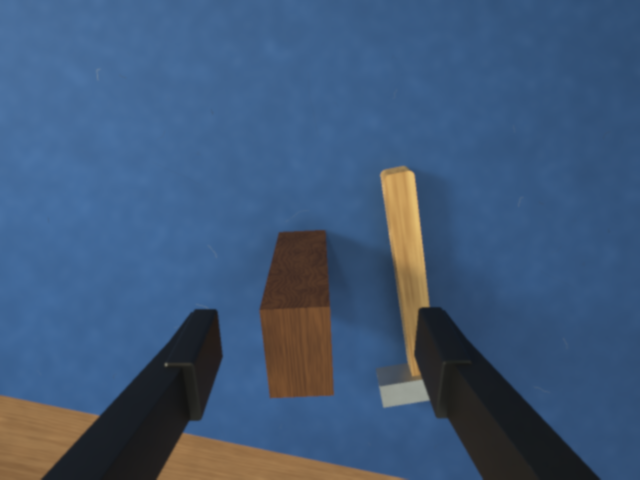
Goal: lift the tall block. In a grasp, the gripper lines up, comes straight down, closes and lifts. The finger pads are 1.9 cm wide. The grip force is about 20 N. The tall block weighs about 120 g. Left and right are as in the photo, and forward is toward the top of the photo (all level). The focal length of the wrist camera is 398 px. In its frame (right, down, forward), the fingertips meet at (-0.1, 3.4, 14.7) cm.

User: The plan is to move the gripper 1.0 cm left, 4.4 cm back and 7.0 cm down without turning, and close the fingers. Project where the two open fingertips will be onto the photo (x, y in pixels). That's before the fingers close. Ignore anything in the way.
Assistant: (237, 326) and (362, 325)

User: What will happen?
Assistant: It's held firmly, and lifts cleanly.
